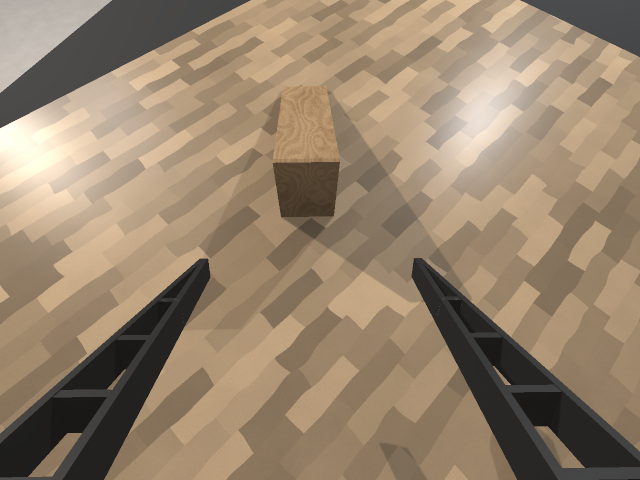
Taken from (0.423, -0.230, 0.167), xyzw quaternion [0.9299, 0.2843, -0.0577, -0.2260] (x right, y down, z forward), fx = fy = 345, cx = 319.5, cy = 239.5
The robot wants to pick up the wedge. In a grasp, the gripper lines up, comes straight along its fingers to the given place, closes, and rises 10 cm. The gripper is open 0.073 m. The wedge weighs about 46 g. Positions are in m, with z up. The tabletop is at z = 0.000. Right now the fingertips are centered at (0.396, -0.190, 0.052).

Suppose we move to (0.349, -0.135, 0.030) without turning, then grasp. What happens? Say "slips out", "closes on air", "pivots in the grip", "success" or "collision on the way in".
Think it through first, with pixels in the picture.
Open fingertips: (224, 152) and (367, 153)
Their height above the table: 0.030 m
Way in: clear.
The fingers overlap it by 0.026 m from their tips.
Width at the pads: 0.029 m
Once gripped, the pads press on it head-on.
Weight: about 46 g
Center of mass: (306, 147)
The pads can hold that.
Answer: success

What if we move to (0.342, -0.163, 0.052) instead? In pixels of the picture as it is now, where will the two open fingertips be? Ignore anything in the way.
(158, 151) and (329, 152)

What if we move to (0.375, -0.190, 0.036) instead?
(180, 255) and (356, 255)

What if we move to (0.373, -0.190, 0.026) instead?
(184, 262) and (350, 262)

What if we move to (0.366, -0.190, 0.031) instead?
(169, 249) and (338, 249)
